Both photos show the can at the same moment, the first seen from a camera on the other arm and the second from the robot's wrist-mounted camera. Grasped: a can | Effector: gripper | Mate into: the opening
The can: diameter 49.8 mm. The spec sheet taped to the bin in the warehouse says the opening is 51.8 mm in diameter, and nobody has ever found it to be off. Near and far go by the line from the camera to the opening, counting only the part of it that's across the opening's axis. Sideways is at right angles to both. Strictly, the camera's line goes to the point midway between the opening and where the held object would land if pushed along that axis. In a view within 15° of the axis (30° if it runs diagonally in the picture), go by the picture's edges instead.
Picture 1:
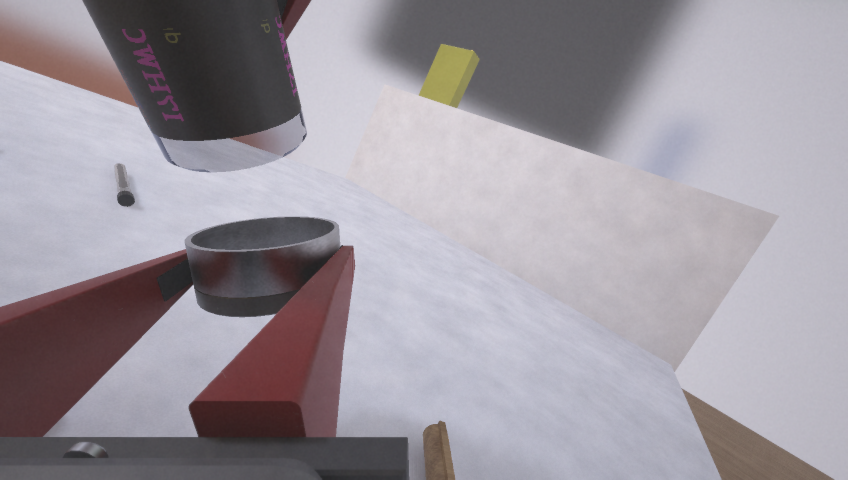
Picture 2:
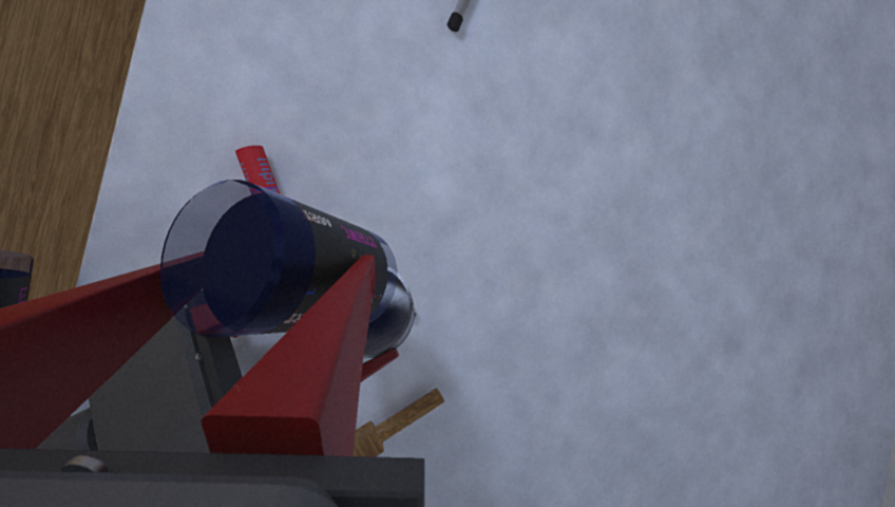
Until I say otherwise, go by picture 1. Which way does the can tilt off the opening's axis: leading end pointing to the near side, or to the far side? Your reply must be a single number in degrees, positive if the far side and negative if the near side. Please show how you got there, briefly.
If it were straight, the can would be seen about 90° from end-on
It's seen about 70° from end-on
Its back end leans 90 - 70 = 20° to the near side, so its leading end points to the far side
Final answer: 20

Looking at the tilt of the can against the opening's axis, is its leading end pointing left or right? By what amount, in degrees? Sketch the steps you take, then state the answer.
Leading end at [241, 144]
30 mm back along its center line: [210, 57]
If it were straight, that would be at [228, 58]
The difference has a component of 17.8 px left
At about 3.35 px/mm, that's 17.8 / 3.35 = 5.3 mm
Its back end leans asin(5.3 / 30) = 10° that way, so its leading end points right
Final answer: 10° right

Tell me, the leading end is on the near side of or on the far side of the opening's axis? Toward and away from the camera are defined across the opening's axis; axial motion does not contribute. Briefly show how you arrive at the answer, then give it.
Picture 1: leading end at [241, 144], opening at [268, 230]
Picture 2: leading end at [354, 277], opening at [365, 306]
Let g be the gap along the axis, d the offset away from picture 1's camera, and s the offset to the right in picture 1
s ≈ -5.1 mm
In picture 1 it looks 33.9 mm out along the axis: 0.97 g + 0.22 d = 33.9
In picture 2 it looks 6.3 mm across the axis (right is positive): 0.99 d + 0.14 s = 6.3
Solving: g = 33.3 mm, d = 7.1 mm
Final answer: far side

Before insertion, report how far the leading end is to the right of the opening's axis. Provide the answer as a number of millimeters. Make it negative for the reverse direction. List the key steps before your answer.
Leading end at [241, 144], opening at [268, 230]
Gap along the axis ≈ 33.2 mm
Pushed straight in, it lands at [253, 228]
Its miss has a component of 13.8 px left
Scale that way ≈ 2.72 px/mm
Offset = 13.8 / 2.72 = 5.1 mm
Final answer: -5.1
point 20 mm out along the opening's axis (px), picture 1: [261, 180]
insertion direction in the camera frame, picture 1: [0.00, 0.96, 0.28]
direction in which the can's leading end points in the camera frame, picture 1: [0.01, 0.78, 0.63]
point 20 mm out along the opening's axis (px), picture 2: [358, 299]
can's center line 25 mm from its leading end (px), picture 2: [323, 272]
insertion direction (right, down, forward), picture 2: [-0.04, 0.32, 0.95]
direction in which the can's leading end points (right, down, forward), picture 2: [0.30, 0.14, 0.94]
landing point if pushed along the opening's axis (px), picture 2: [366, 292]

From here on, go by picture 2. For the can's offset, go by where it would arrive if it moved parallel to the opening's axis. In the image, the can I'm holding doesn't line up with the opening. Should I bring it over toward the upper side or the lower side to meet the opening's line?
lower

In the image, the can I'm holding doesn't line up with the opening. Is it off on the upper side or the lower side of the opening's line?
upper
